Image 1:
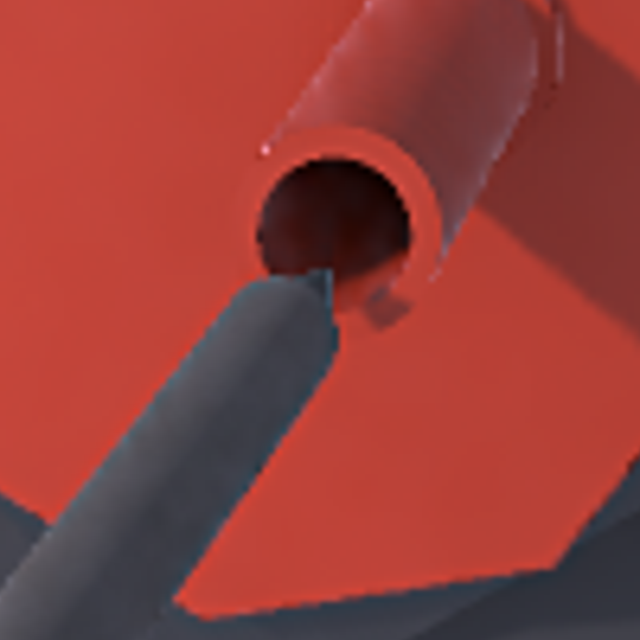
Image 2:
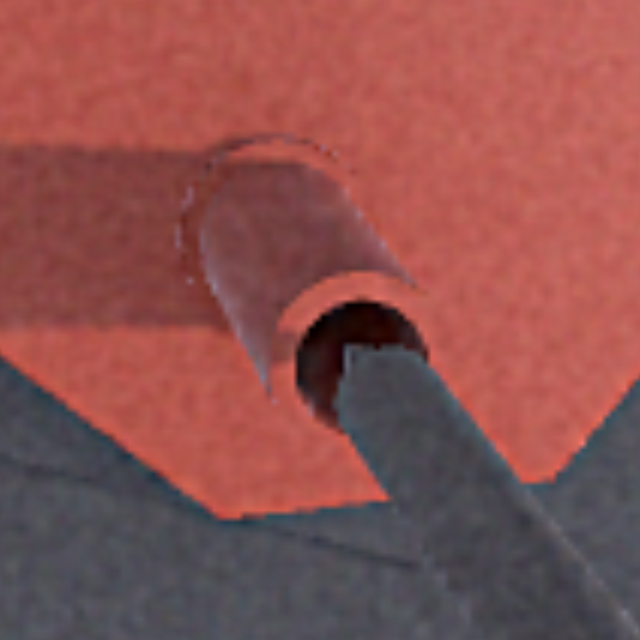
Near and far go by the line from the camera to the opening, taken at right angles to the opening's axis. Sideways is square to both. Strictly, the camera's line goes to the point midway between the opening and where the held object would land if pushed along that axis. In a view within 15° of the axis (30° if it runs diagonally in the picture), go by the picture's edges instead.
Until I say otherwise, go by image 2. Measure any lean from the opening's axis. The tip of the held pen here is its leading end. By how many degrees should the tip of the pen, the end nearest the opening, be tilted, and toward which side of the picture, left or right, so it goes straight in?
2° to the right

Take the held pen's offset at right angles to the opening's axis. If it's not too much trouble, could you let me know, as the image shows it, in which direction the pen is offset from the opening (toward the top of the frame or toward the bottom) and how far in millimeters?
Toward the top of the frame, 2.6 mm

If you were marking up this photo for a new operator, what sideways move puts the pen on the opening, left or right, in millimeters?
Right, 1.1 mm

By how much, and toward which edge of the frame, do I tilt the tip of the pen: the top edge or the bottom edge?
2° toward the bottom edge

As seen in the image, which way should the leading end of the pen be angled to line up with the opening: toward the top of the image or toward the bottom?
bottom
